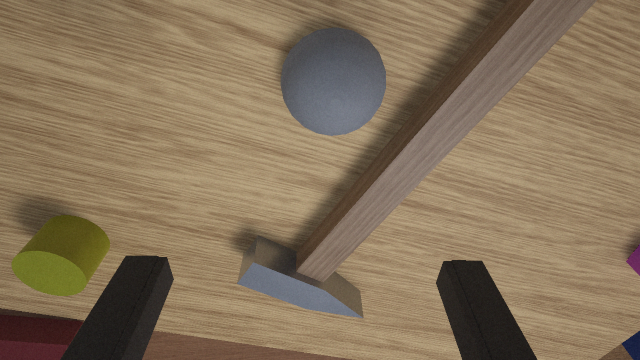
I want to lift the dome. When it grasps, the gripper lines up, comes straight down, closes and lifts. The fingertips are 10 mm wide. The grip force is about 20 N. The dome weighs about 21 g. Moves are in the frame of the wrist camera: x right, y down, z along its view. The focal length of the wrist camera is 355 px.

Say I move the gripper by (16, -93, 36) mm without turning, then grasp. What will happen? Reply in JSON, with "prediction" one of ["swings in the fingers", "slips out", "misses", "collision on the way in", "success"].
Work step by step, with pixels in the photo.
Open fingertips: (247, 13) and (447, 20)
Their height above the table: 16 mm
Way in: clear.
Between the pads: nothing. They close 8 mm to the side of it.
Answer: {"prediction": "misses"}
